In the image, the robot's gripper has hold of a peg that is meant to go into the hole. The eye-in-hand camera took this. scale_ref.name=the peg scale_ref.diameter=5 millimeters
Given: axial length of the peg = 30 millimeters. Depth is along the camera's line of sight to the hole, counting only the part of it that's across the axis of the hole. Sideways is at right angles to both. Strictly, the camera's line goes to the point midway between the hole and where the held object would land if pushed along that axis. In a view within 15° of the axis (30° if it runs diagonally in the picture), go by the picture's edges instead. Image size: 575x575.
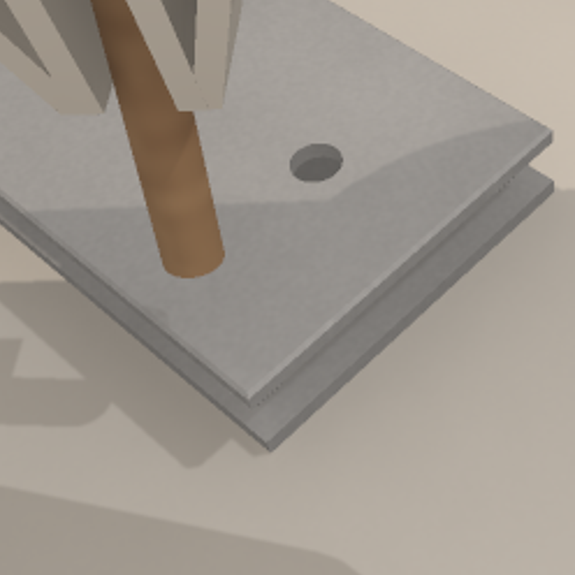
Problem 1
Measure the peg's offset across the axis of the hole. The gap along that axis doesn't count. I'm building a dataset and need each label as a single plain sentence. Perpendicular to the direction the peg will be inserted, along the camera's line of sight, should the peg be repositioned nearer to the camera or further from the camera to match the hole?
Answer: It should be repositioned further from the camera.
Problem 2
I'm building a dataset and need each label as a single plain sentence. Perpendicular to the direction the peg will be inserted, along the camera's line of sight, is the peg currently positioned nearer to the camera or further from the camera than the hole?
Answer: It is positioned nearer to the camera.
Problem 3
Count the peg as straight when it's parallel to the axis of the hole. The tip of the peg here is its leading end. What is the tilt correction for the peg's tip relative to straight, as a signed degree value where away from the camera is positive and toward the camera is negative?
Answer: +9°
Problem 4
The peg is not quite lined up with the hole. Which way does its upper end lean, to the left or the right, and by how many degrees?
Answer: To the right, 6°
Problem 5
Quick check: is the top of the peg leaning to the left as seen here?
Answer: No.
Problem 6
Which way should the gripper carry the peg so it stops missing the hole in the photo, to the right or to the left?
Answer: It should carry it to the right.
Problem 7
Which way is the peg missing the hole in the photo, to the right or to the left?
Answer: It's missing it to the left.
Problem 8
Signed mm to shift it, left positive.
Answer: -12.8 mm
